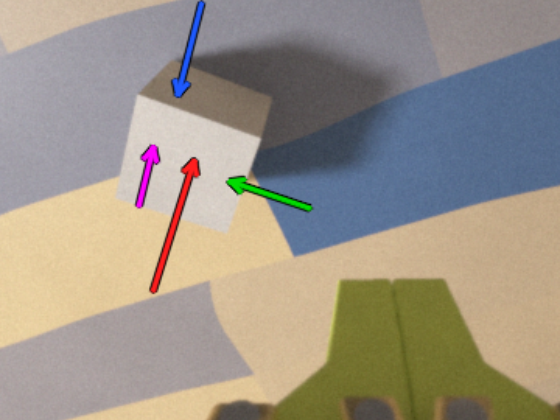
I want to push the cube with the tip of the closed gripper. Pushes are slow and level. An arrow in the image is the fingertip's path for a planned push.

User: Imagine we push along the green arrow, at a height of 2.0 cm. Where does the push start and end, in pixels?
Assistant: From (309, 208) to (230, 181)

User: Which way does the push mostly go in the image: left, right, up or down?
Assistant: left

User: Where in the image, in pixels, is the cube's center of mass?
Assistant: (198, 144)

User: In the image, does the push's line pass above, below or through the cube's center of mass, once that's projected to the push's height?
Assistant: Below it

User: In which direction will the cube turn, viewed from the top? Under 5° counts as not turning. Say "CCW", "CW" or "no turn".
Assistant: CW
